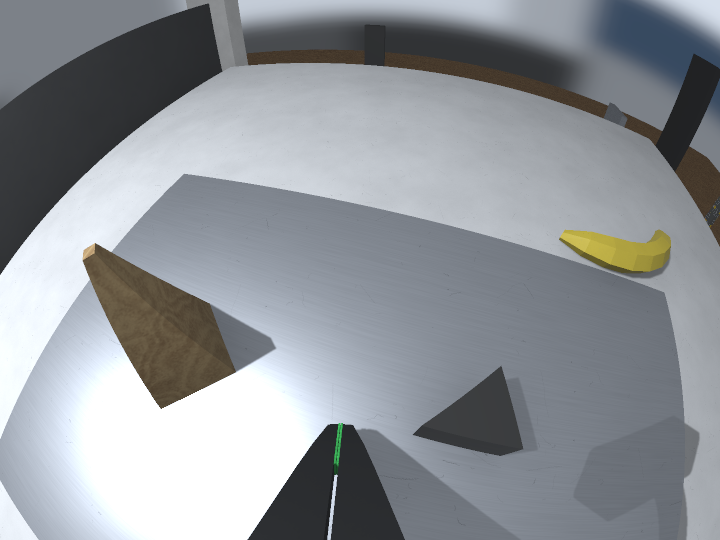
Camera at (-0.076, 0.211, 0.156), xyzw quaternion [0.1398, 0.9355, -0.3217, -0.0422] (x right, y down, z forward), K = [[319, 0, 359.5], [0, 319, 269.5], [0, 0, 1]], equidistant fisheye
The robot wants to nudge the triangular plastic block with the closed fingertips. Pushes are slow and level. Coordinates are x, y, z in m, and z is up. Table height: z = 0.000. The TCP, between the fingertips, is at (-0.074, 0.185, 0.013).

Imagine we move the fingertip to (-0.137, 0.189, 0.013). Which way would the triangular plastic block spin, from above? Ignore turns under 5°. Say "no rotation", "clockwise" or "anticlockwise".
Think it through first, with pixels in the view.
The push goes from (340, 428) to (472, 392).
In the view, it goes mostly right.
The center of mass is at (475, 419).
The push's line passes above the center of mass.
Pushing right, above the center of mass, turns it clockwise.
Answer: clockwise

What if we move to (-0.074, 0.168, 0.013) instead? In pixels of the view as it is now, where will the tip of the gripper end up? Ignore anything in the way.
(330, 394)
